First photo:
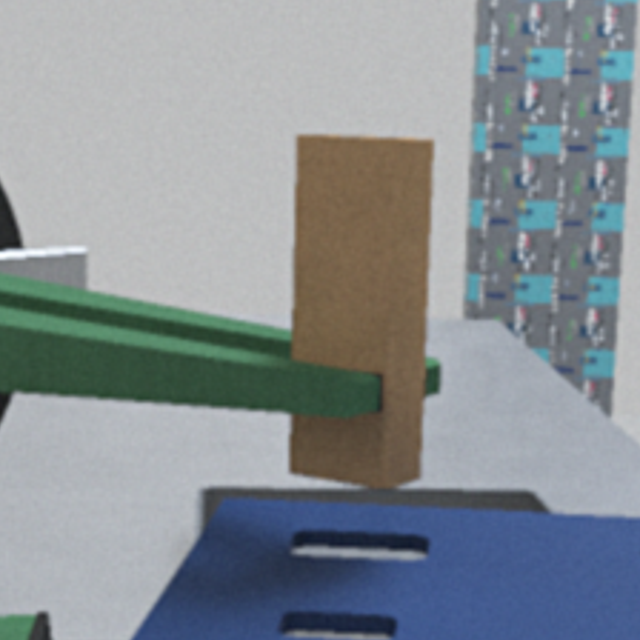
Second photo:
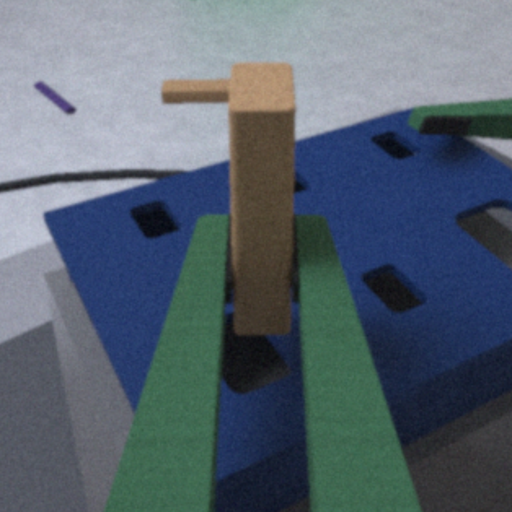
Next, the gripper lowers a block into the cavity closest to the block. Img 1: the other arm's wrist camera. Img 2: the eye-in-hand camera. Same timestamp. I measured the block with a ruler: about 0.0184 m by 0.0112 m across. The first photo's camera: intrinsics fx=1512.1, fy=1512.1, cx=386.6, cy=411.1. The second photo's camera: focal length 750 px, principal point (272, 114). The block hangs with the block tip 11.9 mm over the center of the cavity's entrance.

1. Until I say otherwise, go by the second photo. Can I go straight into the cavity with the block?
No. Turn the block 28° counterclockwise, as seen from its tail end. Shift the block 4.1 mm left. Then guide it straight in.
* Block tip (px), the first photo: (354, 475)
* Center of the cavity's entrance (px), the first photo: (359, 544)
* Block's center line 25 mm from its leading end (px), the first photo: (359, 312)
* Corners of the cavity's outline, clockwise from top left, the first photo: (295, 528), (430, 535), (428, 560), (284, 553)
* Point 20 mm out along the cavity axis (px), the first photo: (363, 418)
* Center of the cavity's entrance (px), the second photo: (243, 348)
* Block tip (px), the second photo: (262, 302)
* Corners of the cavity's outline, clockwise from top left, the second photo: (191, 327), (250, 305), (299, 371), (235, 399)
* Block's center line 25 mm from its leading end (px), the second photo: (262, 205)
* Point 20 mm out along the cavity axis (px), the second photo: (242, 277)
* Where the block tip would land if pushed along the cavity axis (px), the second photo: (262, 344)
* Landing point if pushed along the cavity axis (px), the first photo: (352, 551)

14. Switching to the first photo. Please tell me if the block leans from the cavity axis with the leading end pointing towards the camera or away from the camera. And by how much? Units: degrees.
0°
